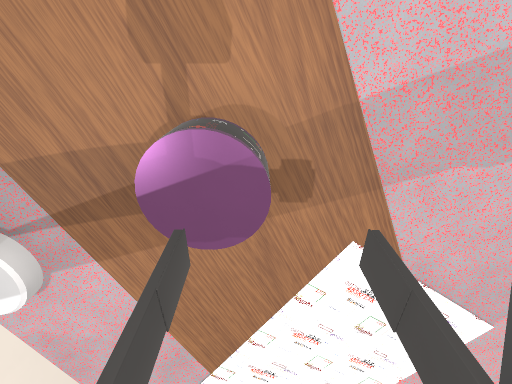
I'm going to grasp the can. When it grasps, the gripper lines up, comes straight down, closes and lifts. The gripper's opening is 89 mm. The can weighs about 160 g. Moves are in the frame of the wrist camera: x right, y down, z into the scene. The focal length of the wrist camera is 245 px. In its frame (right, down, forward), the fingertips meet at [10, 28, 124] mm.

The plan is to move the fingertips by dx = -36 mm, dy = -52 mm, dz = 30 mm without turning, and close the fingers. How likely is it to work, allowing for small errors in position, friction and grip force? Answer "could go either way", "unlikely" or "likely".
unlikely

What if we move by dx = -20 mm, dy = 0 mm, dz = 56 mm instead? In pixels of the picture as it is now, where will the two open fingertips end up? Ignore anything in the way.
[181, 230] and [302, 230]

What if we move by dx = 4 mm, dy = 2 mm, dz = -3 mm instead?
[193, 251] and [372, 252]
